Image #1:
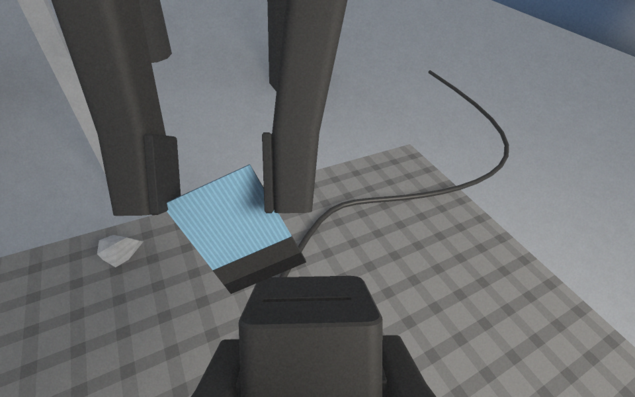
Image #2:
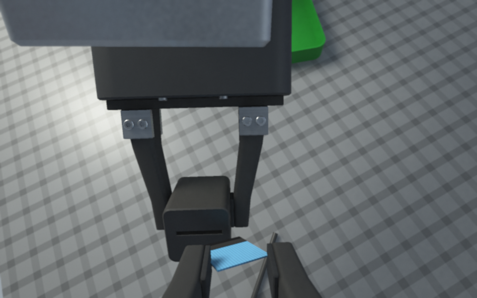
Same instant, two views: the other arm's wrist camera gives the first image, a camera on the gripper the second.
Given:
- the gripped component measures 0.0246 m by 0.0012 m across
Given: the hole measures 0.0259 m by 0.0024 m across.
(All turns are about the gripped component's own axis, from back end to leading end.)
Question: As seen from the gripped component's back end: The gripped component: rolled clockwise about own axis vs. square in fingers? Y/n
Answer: no
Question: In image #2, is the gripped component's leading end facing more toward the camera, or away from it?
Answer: away
